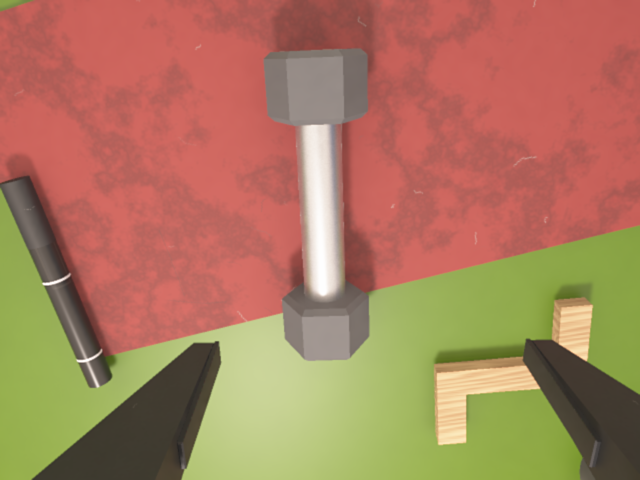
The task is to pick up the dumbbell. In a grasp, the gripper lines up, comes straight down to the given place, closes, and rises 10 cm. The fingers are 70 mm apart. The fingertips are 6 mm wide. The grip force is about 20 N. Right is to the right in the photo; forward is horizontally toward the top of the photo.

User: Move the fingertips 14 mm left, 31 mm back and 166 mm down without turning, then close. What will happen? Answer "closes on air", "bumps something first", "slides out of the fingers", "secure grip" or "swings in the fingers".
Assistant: secure grip

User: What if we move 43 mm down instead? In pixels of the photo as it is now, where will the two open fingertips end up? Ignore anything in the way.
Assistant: [247, 274] and [472, 271]

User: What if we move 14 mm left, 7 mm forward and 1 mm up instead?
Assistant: [155, 324] and [466, 322]

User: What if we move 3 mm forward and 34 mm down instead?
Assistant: [242, 276] and [482, 274]

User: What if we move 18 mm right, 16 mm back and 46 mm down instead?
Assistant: [305, 315] and [519, 313]

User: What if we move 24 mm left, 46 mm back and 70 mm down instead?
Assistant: [202, 350] and [379, 349]

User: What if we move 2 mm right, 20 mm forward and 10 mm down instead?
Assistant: [229, 254] and [527, 251]

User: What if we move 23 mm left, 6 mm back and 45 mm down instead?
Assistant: [176, 289] and [396, 287]

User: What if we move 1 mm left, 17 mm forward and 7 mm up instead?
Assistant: [202, 300] and [544, 297]
